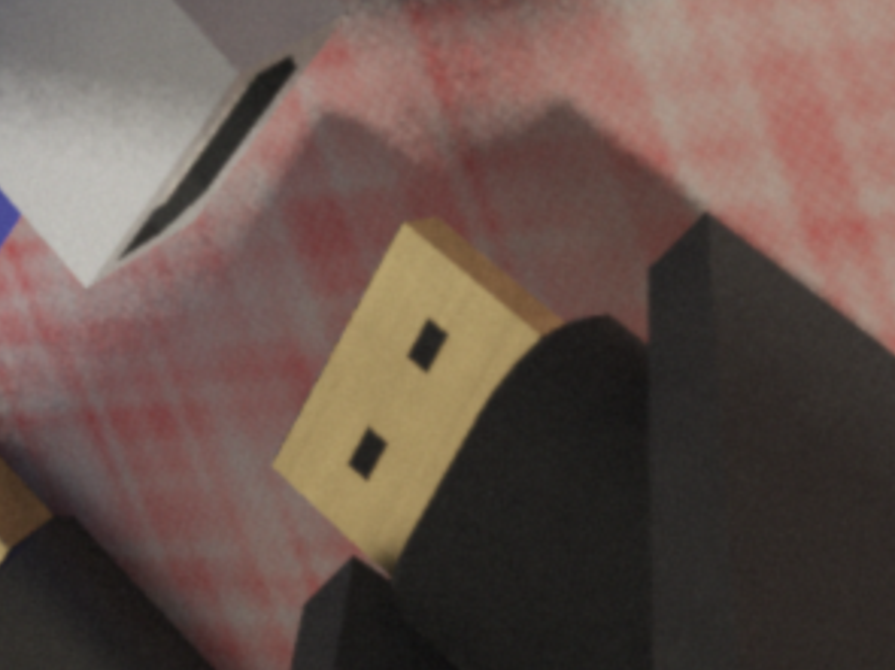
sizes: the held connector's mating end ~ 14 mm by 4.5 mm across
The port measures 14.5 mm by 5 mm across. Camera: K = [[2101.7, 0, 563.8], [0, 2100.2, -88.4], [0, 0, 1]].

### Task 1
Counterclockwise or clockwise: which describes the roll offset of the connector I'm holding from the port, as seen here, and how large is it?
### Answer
Clockwise, 18°.
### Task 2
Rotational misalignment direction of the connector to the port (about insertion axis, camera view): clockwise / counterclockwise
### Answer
clockwise
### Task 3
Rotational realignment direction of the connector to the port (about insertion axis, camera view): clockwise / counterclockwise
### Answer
counterclockwise
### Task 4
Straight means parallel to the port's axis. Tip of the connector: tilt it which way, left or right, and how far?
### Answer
7° to the right
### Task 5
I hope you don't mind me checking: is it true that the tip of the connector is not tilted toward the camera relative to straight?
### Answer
Yes
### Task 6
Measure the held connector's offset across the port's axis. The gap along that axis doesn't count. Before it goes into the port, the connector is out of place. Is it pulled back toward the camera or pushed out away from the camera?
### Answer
Pushed out
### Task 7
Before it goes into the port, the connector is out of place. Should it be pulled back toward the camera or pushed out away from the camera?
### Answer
Pulled back
